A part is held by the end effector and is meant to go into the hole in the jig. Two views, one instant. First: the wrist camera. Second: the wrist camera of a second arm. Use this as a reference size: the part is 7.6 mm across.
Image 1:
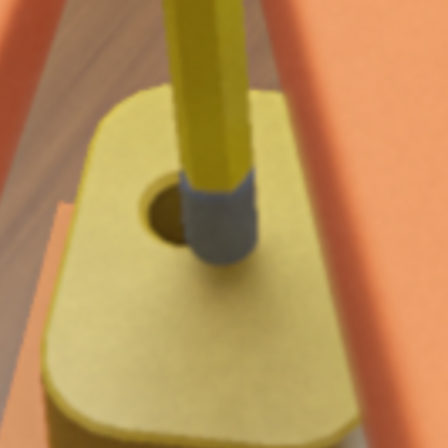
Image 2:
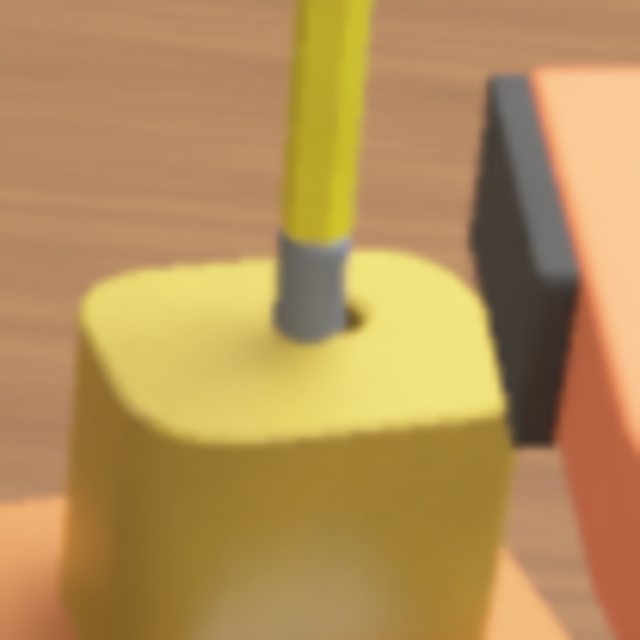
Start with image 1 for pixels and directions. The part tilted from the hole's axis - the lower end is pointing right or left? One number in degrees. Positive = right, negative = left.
+4
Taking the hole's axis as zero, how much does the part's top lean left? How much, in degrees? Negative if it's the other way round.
+4
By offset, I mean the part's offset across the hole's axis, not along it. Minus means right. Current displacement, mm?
-4 mm
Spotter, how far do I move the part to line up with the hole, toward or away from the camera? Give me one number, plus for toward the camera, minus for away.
-4 mm
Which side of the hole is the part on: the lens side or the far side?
the lens side
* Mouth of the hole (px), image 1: [187, 208]
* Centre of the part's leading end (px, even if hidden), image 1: [223, 240]
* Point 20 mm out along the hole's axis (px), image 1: [186, 78]
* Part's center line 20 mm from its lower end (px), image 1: [211, 110]
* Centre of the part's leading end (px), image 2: [306, 332]
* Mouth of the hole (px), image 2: [325, 310]
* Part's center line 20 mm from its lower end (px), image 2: [320, 158]
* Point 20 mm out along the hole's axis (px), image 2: [346, 143]
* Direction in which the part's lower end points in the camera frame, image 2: [-0.04, 0.91, 0.41]
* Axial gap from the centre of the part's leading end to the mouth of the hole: 0 mm
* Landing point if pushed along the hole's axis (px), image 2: [306, 335]
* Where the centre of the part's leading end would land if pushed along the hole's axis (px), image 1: [223, 242]
